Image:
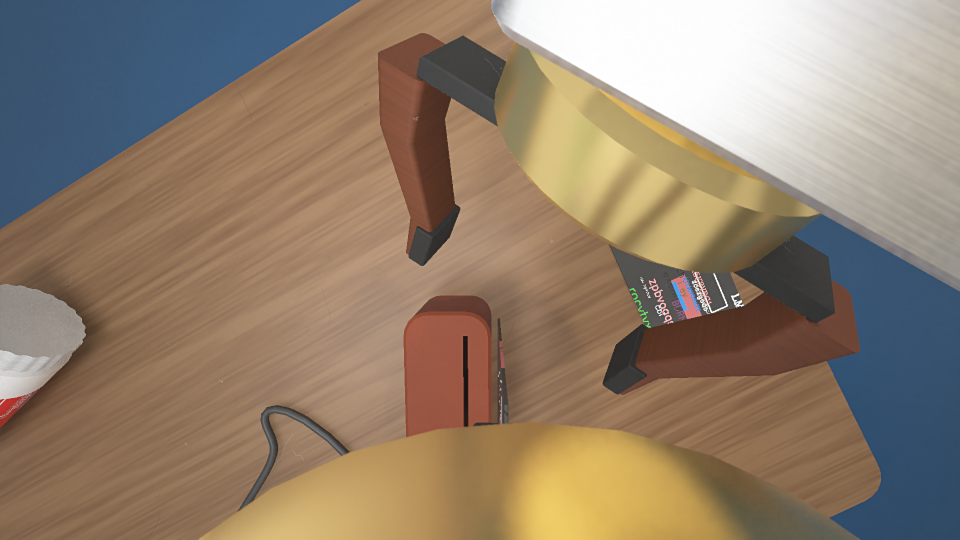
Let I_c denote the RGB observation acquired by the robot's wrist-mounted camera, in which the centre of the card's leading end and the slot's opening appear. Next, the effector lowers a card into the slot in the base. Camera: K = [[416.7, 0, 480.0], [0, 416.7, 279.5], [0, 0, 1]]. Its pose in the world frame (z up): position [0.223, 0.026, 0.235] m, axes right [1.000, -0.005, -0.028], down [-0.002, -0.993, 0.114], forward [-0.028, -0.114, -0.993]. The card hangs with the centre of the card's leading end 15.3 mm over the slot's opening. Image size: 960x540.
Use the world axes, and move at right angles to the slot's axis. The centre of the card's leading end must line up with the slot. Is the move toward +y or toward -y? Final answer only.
-y
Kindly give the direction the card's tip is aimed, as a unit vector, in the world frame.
[0.00, 0.00, -1.00]
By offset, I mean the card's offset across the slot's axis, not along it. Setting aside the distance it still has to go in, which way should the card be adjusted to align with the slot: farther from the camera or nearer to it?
Farther
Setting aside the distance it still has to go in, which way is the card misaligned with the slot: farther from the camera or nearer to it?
Nearer
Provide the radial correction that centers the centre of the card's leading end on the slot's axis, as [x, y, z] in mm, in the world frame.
[-14.9, -12.1, 0.0]
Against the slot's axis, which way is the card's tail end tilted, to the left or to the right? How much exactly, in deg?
0°
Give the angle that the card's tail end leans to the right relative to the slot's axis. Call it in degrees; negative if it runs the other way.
0
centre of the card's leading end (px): (498,381)
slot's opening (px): (465,395)
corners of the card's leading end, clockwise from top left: (497,321), (499,321), (499,439), (497,439)
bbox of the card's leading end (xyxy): [497, 321, 499, 439]
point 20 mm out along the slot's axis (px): (462,413)
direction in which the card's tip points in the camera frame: [0.02, -0.12, 0.99]
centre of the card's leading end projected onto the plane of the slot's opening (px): (498,369)
